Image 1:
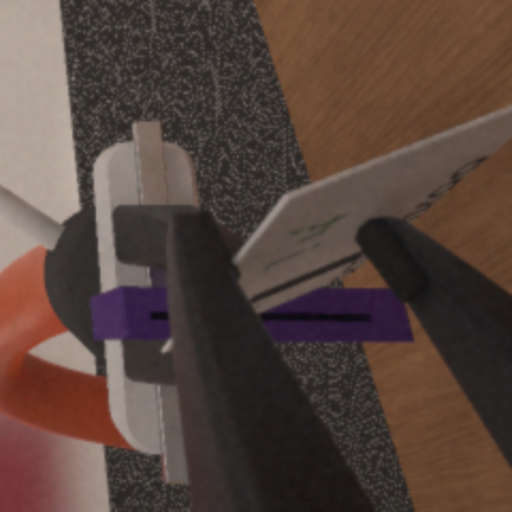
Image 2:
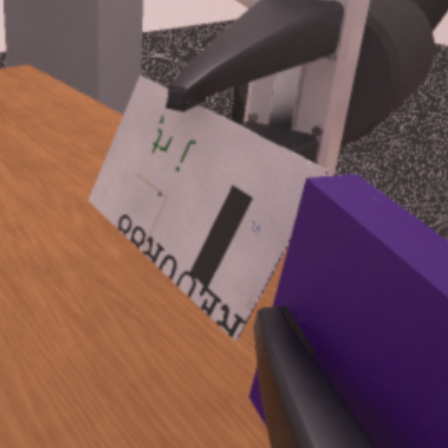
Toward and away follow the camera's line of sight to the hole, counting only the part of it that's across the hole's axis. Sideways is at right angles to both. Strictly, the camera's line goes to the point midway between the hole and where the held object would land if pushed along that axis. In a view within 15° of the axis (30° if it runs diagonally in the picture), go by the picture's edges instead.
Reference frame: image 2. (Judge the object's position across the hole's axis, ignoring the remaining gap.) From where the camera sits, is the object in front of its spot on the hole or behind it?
in front

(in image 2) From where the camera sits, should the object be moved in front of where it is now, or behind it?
behind

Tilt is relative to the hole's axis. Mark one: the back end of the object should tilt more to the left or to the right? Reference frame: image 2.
right
